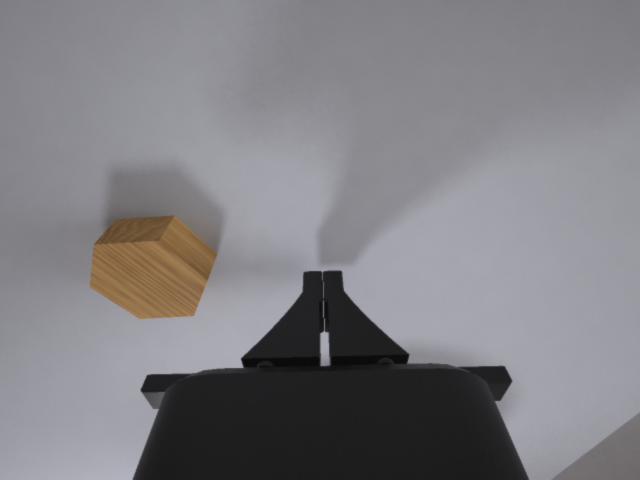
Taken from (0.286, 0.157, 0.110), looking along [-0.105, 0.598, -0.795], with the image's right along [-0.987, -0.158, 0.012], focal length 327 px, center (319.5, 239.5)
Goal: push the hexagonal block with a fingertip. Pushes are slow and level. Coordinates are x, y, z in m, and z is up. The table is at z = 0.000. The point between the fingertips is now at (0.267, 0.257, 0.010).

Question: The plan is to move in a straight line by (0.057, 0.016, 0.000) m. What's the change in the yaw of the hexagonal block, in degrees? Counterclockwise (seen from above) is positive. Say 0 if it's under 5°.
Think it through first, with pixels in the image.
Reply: The push goes from (323, 286) to (190, 299).
In the image, it goes mostly left.
The center of mass is at (156, 269).
The push's line passes below the center of mass.
Pushing left, below the center of mass, turns it clockwise.
Answer: -18
